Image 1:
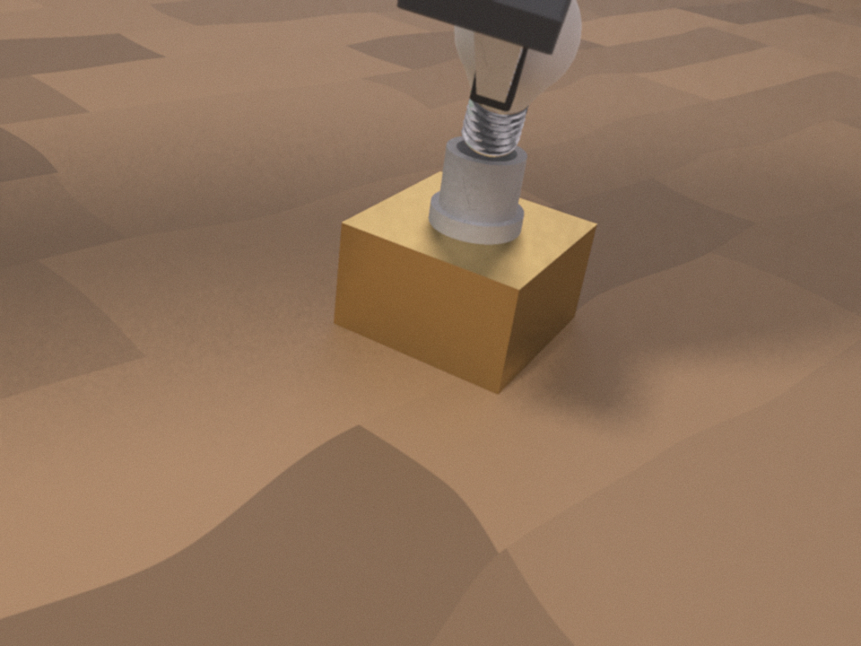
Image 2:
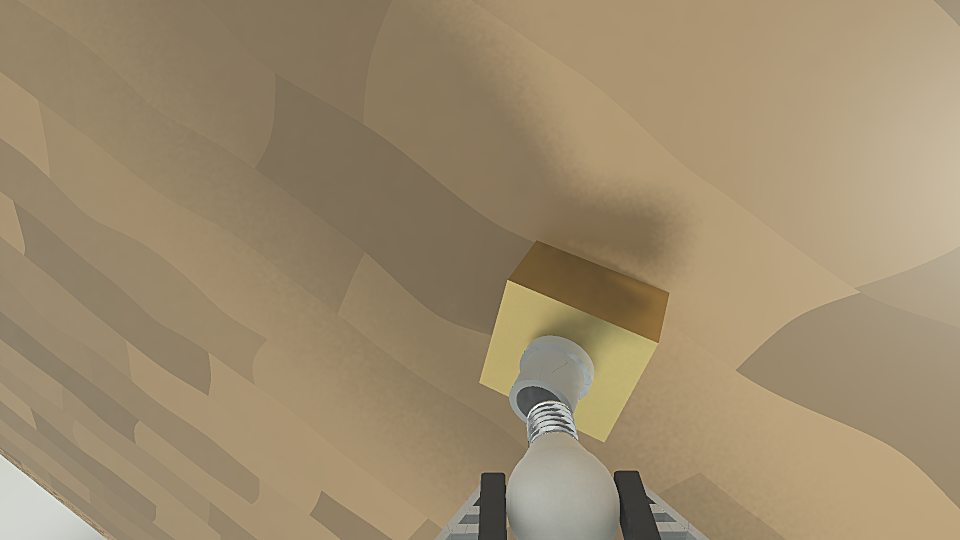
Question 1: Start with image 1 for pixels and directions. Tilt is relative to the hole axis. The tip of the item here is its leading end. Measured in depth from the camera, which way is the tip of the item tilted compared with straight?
Away from the camera
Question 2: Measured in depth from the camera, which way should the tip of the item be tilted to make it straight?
Toward the camera
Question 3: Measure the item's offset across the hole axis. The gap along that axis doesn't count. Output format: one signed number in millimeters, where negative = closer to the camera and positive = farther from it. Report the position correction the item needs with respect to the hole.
4.7
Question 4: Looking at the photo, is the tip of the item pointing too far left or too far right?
It's pointing too far left.
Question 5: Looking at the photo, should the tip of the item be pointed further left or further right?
It should be pointed further right.
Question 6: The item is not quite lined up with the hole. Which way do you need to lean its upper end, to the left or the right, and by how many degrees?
To the left, 4°
